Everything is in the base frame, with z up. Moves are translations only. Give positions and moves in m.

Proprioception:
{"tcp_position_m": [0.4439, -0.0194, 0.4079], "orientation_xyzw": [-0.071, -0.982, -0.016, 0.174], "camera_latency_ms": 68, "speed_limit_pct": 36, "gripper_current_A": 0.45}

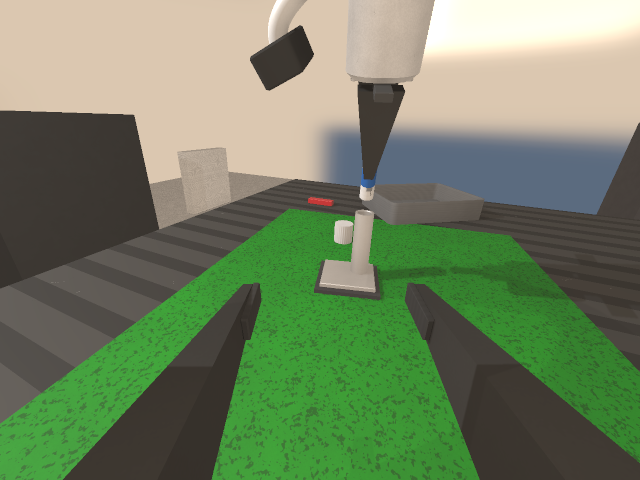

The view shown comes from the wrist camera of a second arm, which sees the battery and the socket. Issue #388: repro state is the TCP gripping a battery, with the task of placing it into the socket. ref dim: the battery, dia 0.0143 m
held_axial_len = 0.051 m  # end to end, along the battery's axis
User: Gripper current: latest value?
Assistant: 0.45 A

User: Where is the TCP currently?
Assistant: [0.4439, -0.0194, 0.4079]
